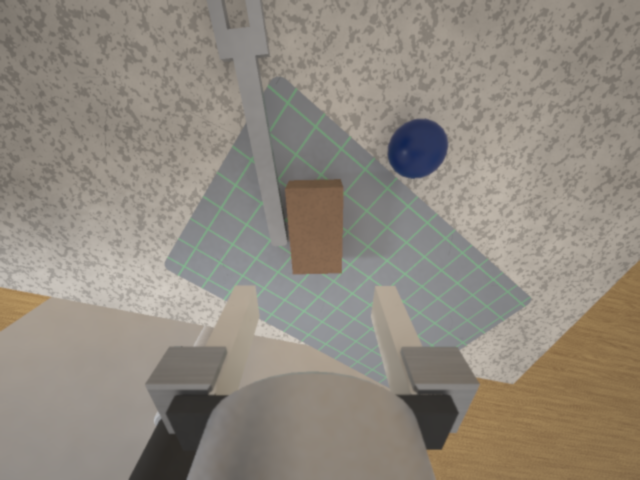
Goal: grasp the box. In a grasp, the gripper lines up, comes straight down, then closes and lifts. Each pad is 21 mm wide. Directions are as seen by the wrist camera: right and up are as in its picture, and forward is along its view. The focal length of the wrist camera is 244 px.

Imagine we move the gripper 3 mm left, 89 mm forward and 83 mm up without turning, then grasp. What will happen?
It's held firmly, and lifts cleanly.

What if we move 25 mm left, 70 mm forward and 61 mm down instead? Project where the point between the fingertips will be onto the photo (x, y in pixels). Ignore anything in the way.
(286, 354)

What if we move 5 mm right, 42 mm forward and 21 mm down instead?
(324, 316)

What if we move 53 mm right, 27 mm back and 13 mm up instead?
(441, 287)

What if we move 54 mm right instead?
(416, 301)
